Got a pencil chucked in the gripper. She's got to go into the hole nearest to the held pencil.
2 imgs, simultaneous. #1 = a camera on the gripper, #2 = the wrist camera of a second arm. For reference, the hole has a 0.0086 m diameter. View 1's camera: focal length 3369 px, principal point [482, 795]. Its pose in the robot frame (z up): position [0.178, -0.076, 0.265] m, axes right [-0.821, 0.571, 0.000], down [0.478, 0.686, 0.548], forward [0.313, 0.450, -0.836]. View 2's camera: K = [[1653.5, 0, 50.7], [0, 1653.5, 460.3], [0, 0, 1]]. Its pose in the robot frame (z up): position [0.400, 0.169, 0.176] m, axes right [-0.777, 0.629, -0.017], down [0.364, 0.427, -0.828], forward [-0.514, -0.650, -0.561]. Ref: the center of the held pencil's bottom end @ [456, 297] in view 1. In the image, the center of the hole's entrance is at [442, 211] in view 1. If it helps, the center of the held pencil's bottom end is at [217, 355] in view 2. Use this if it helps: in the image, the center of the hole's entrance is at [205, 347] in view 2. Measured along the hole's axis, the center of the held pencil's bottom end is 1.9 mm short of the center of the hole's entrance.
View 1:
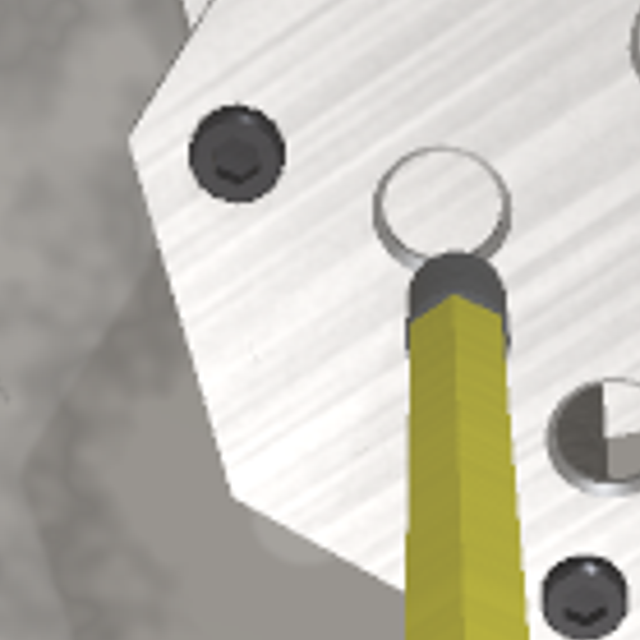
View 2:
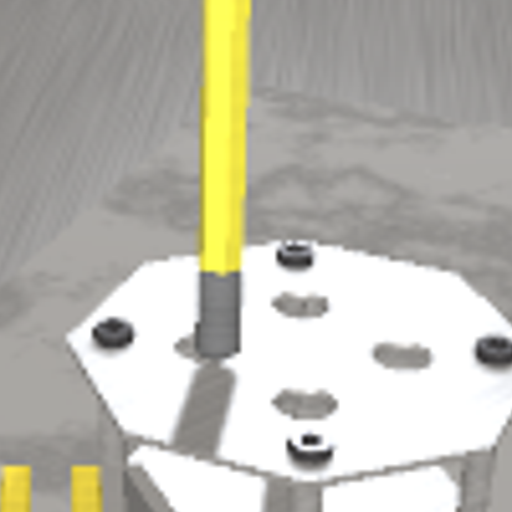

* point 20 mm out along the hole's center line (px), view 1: [439, 332]
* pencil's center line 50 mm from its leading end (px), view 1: [463, 493]
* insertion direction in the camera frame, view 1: [0.00, -0.55, 0.84]
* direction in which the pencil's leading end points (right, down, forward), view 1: [-0.02, -0.37, 0.93]
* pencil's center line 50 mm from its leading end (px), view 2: [225, 32]
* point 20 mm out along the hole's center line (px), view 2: [210, 236]
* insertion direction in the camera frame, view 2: [0.02, 0.83, 0.56]
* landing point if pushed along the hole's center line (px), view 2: [217, 365]
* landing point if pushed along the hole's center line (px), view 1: [456, 285]
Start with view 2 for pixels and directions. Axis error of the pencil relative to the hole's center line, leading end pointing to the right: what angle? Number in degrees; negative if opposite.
1
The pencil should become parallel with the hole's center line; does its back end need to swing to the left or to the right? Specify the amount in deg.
right, 1°
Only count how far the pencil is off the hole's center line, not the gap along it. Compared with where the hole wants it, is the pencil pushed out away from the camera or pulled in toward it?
Pulled in
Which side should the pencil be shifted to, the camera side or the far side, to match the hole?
The far side, 6 mm.
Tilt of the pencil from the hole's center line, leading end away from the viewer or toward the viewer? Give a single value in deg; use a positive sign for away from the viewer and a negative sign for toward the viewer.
-12
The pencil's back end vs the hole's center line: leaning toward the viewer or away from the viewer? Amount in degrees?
away, 12°
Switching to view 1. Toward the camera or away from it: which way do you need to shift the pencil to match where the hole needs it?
Toward
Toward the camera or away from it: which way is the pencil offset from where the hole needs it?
Away
